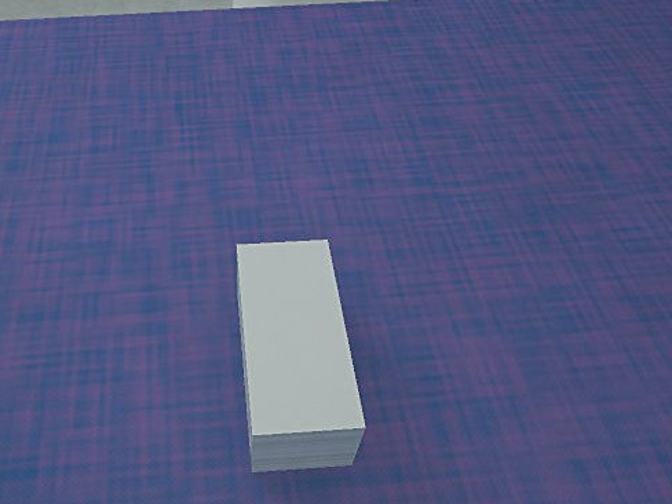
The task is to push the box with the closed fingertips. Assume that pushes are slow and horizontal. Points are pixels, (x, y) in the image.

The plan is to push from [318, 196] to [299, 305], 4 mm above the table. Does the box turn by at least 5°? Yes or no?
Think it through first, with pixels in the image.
In the image, it goes mostly down.
The center of mass is at [291, 350]. Projected to the push's height, it's at [289, 363].
The push's line passes through the center of mass.
Pushing down, through the center of mass, slides it with almost no turn.
Answer: No
